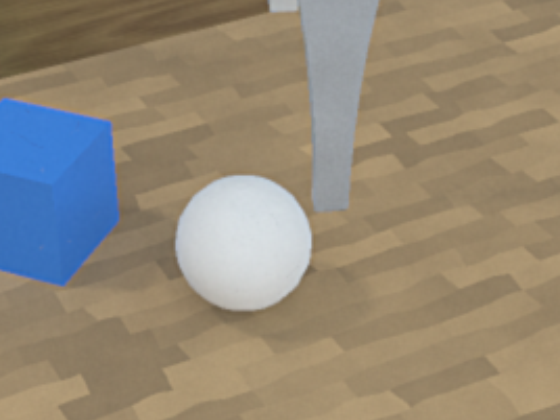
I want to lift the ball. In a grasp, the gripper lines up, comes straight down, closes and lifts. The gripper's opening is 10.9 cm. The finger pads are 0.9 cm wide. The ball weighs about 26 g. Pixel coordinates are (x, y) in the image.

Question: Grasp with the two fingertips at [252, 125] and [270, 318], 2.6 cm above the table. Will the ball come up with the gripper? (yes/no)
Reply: yes
